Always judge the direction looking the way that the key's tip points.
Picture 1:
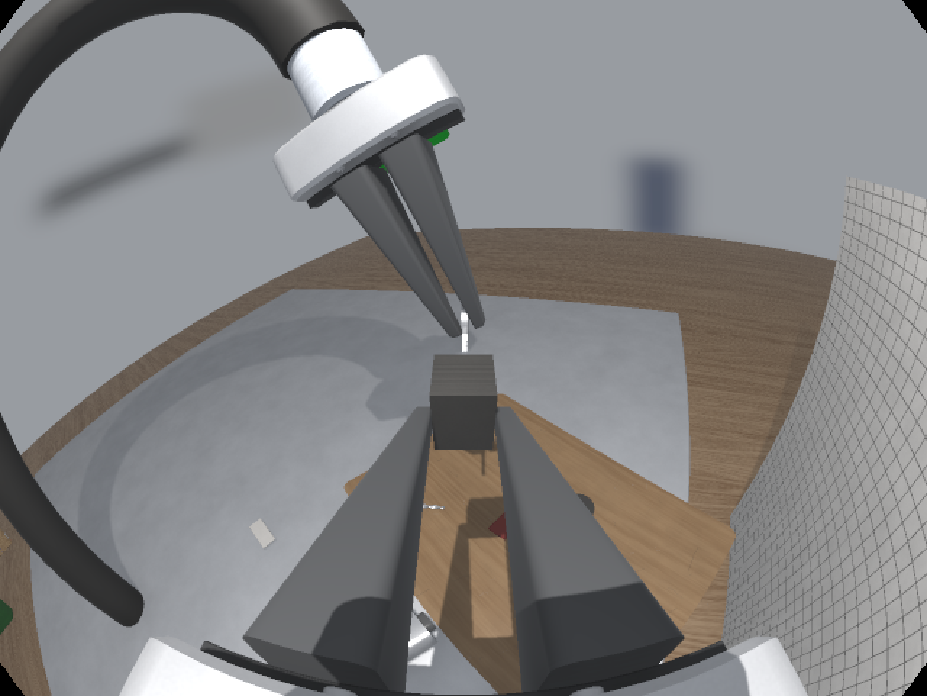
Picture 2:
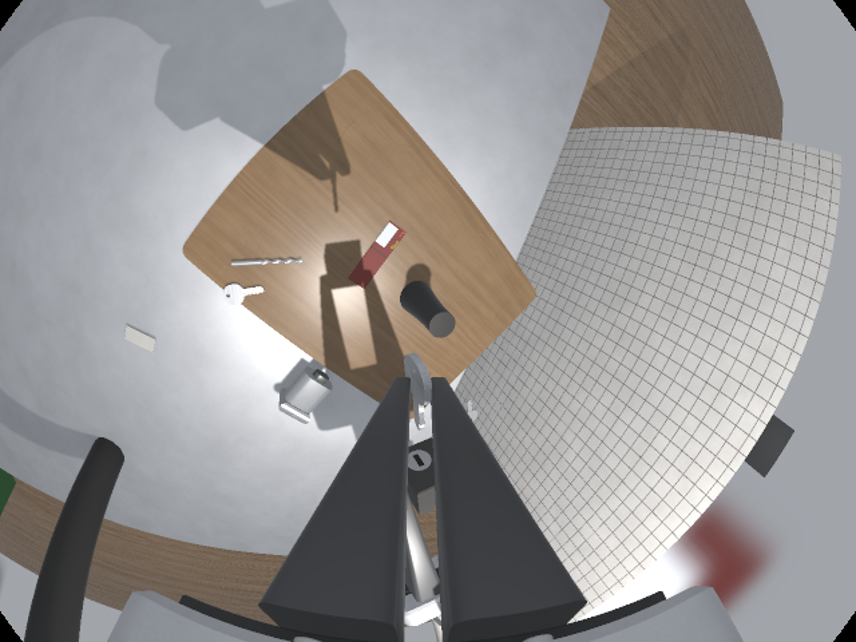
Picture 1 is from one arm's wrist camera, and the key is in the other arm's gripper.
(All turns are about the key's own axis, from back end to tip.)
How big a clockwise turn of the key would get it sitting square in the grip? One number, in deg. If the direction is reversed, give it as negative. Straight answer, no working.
25
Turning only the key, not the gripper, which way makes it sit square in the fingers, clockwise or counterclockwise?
Clockwise
